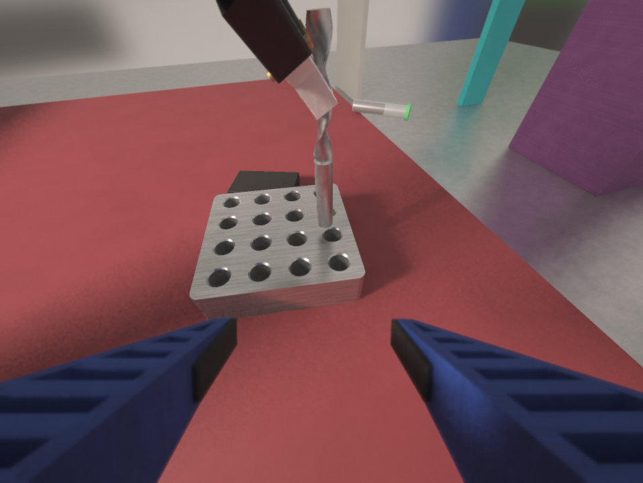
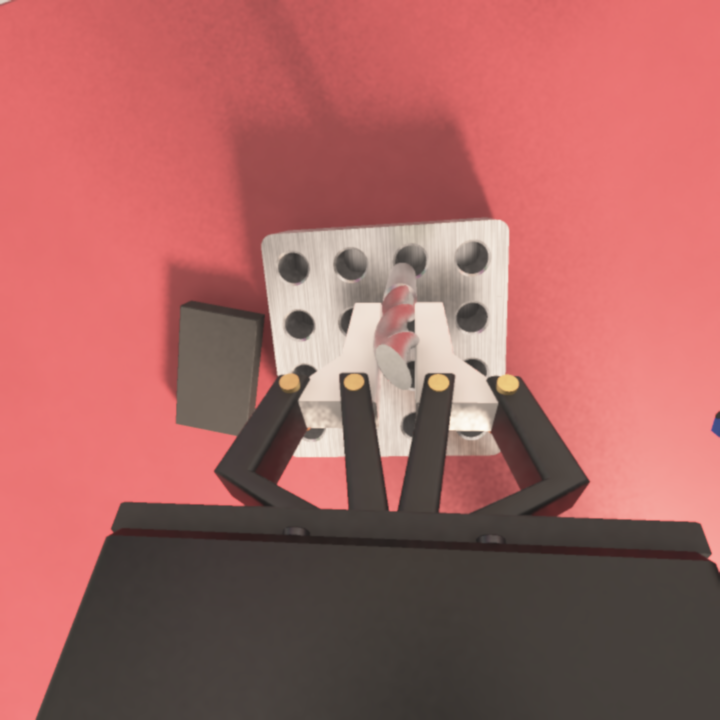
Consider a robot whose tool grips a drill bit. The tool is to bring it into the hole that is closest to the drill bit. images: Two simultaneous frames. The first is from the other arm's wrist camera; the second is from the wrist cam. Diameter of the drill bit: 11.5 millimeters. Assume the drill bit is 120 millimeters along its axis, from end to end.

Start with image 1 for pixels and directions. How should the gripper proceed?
Move the drill bit 5.5 mm right and 3.1 mm towards the camera. Then slide it straight in.
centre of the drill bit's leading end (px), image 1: (325, 223)
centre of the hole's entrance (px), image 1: (332, 234)
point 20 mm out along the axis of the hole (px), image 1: (332, 214)
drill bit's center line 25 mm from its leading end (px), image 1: (324, 197)
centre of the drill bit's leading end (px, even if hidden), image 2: (402, 275)
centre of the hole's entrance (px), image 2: (410, 261)
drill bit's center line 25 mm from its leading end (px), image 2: (401, 285)
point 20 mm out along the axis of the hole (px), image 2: (410, 267)
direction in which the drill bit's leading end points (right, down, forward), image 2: [0.10, -0.33, 0.94]
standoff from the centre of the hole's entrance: 8.2 mm
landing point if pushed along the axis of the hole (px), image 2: (402, 272)
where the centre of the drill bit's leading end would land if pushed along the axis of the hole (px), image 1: (325, 231)

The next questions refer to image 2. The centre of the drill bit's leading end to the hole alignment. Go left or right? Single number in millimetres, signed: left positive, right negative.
-3.6

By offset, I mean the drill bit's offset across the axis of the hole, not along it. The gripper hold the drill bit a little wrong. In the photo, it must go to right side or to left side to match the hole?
Right side
